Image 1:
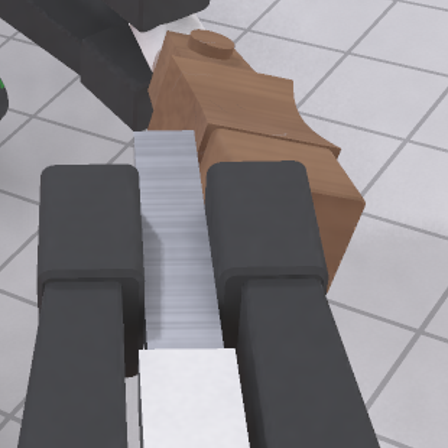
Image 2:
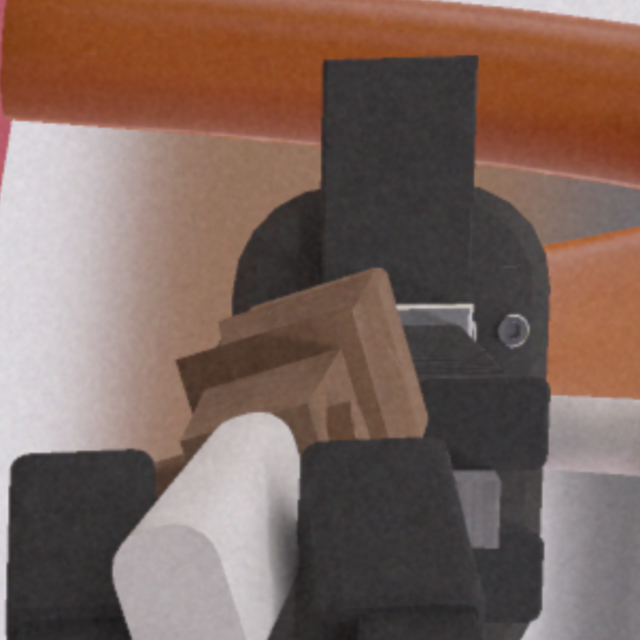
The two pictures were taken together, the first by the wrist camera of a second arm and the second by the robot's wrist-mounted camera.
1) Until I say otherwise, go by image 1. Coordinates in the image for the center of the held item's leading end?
(284, 240)
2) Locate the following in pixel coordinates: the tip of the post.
(163, 148)
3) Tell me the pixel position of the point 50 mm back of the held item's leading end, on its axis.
(188, 66)
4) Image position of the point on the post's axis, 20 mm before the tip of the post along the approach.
(154, 62)
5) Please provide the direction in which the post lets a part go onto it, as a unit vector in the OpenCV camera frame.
[-0.03, 0.61, -0.79]
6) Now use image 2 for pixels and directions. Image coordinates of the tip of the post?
(476, 514)
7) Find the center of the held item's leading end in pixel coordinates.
(337, 366)
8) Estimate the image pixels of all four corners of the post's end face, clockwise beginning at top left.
(454, 481), (500, 481), (498, 548), (452, 547)
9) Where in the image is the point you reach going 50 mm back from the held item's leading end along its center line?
(262, 487)
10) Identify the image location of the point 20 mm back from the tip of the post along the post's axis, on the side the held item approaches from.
(483, 536)
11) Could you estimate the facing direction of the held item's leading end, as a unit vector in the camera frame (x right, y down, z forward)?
[0.26, -0.34, 0.91]
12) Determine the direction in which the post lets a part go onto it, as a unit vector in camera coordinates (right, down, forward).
[0.20, -0.20, 0.96]
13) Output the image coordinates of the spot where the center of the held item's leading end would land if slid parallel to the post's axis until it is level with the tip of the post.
(338, 366)
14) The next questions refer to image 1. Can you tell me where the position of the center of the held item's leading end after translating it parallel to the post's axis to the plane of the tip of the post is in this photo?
(286, 249)
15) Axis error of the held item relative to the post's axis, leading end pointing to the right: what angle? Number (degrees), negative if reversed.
9.1
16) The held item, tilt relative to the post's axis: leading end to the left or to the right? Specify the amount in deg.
Right, 9.1°
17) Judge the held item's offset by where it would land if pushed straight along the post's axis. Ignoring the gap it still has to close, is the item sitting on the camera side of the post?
No
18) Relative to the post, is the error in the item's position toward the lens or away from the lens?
Away from the lens
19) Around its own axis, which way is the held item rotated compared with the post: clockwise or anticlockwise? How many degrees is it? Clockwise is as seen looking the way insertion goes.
Anticlockwise, 16.8°
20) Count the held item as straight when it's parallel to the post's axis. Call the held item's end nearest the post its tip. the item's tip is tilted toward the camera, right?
yes
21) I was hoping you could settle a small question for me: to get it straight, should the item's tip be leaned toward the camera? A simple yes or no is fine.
No
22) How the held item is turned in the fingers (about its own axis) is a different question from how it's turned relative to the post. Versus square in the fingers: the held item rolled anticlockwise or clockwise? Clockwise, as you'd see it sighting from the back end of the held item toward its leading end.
Anticlockwise
